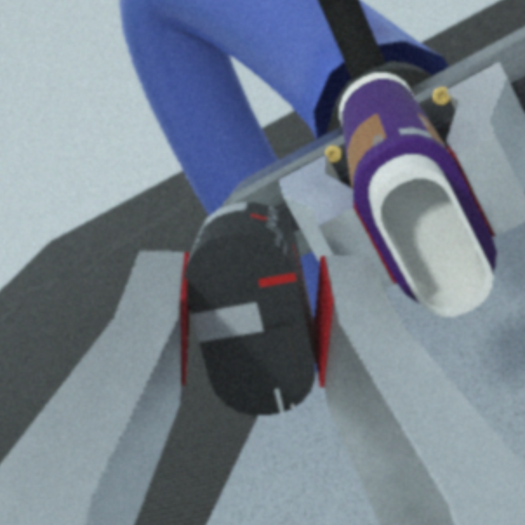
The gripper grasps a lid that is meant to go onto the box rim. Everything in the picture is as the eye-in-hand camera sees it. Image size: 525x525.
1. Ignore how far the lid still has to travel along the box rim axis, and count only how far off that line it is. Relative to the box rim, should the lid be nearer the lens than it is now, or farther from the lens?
Nearer

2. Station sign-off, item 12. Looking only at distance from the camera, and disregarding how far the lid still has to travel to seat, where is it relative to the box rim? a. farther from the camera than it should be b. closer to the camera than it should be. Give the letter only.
a

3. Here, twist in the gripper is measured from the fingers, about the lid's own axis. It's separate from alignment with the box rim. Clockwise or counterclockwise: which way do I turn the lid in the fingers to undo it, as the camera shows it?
clockwise

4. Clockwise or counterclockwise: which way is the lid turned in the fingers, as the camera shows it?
counterclockwise

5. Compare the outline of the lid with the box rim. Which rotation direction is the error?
Clockwise

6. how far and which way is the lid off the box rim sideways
31.7 mm left
